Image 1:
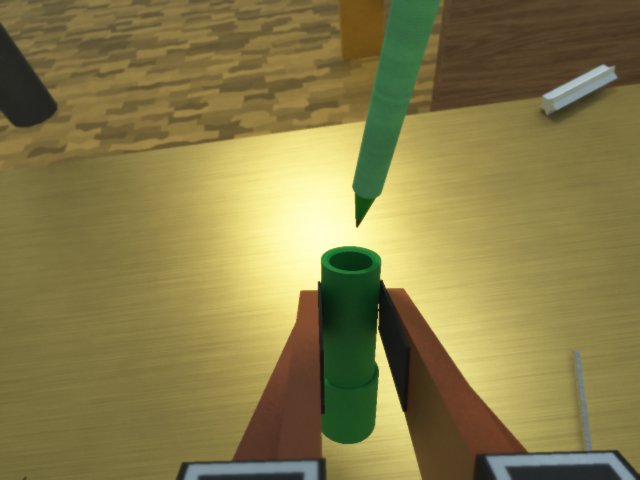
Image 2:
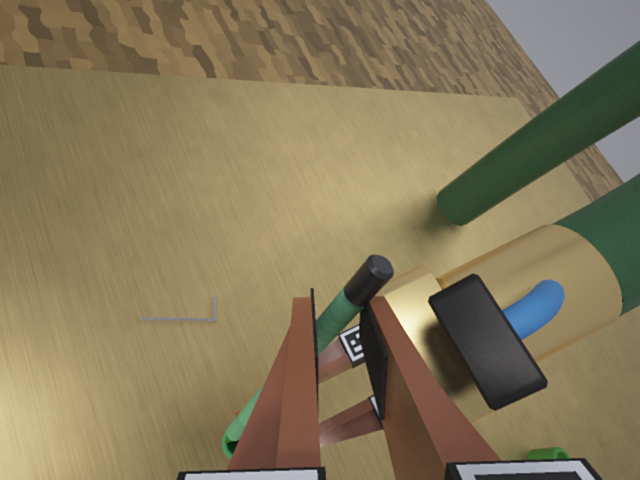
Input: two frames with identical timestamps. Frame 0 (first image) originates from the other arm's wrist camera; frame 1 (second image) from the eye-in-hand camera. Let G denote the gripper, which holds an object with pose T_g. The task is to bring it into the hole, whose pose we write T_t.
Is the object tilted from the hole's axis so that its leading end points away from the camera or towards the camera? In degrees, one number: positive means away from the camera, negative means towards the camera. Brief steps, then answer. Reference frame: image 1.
If it were straight, the object would be seen about 67° from end-on
It's seen about 40° from end-on
Its tail end leans 67 - 40 = 27° towards the camera, so its leading end points away from the camera
=> 27

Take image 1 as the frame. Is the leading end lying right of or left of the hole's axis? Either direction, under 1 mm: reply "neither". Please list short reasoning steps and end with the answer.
Leading end at (356, 226), hole at (351, 259)
Gap along the axis ≈ 7.6 mm
Pushed straight in, it lands at (356, 251)
Its miss has a component of 4.8 px right
Scale that way ≈ 3.52 px/mm
Offset = 4.8 / 3.52 = 1.4 mm
=> Right

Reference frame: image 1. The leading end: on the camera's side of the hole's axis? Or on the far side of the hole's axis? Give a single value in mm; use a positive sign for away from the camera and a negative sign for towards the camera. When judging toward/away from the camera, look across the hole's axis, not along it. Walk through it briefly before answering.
Leading end at (356, 226), hole at (351, 259)
Gap along the axis ≈ 7.6 mm
Pushed straight in, it lands at (356, 251)
Its miss has a component of 8.2 px away from the camera
Scale that way ≈ 1.6 px/mm
Offset = 8.2 / 1.6 = 5.1 mm
=> 5.1

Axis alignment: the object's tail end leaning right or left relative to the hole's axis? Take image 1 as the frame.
Right
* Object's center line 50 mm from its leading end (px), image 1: (401, 57)
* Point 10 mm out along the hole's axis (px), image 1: (351, 226)
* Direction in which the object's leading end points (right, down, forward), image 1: [-0.09, 0.60, 0.80]
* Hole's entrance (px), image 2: (239, 441)
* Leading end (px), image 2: (225, 442)
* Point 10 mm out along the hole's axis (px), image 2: (235, 441)
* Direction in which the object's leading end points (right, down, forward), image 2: [-0.42, 0.63, 0.66]
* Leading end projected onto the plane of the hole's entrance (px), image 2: (228, 442)
